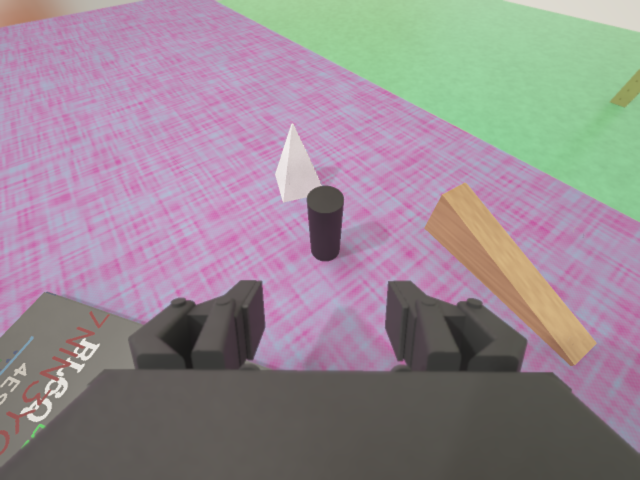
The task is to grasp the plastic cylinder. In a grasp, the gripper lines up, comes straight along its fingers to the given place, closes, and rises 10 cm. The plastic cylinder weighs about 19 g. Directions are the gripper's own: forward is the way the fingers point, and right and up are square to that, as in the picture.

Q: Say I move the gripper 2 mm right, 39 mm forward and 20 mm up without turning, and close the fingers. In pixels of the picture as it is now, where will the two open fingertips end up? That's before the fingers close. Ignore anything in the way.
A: (280, 236) and (374, 236)

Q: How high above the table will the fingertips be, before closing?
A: 49 mm

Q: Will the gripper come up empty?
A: Yes.

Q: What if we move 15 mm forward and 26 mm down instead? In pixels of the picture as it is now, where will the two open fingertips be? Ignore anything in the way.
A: (274, 332) and (376, 333)

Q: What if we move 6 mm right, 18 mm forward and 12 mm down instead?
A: (285, 306) and (389, 307)

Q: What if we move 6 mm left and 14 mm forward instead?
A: (258, 289) and (366, 289)

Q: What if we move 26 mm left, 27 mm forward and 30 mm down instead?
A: (232, 326) and (324, 326)

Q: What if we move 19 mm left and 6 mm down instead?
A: (222, 316) and (341, 316)

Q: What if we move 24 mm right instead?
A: (319, 304) and (442, 304)
